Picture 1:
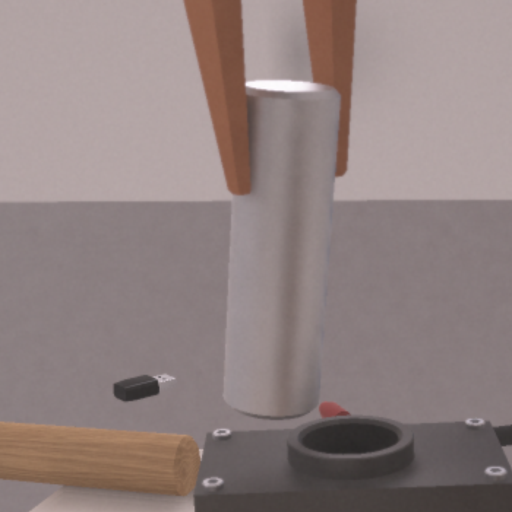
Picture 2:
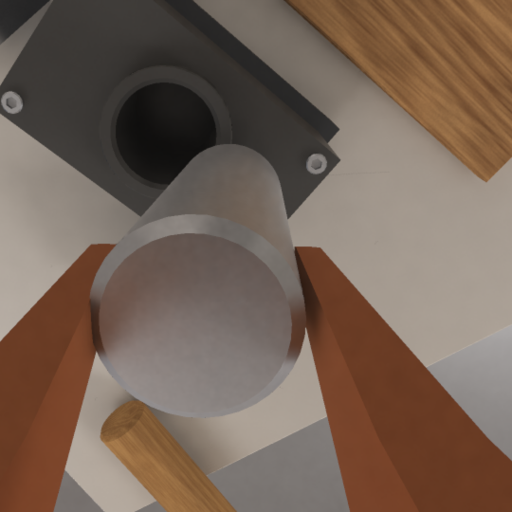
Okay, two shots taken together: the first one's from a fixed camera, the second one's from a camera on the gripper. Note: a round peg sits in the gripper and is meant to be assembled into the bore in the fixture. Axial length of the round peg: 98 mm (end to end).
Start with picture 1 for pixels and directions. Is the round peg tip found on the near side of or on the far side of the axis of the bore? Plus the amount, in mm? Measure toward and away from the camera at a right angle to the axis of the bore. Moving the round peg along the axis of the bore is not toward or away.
0 mm
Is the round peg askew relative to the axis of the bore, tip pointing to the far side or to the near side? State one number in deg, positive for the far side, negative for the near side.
3
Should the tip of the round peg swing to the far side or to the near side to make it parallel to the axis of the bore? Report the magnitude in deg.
near side, 3°
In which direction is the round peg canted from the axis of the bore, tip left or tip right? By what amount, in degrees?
left, 6°
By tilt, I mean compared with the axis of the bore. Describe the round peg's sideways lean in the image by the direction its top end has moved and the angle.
Right, 6°
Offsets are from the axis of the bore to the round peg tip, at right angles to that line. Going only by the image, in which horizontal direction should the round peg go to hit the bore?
Rightward
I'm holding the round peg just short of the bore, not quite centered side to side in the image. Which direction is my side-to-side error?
Leftward.
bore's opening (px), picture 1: (349, 435)
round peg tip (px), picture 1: (270, 404)
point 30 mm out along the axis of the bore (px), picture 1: (345, 343)
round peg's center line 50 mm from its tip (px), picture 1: (279, 247)
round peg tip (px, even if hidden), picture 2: (229, 195)
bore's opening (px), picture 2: (165, 136)
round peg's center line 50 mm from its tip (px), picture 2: (218, 238)
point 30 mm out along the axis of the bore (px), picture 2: (155, 159)
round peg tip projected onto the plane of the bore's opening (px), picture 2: (229, 185)
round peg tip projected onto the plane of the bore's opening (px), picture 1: (273, 439)
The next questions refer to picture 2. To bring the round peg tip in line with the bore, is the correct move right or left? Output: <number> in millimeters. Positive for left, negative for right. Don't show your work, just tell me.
19
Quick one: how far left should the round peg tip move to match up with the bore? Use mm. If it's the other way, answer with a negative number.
19
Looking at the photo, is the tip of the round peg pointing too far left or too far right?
It's pointing too far right.
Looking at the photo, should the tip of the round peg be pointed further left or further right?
It should be pointed further left.
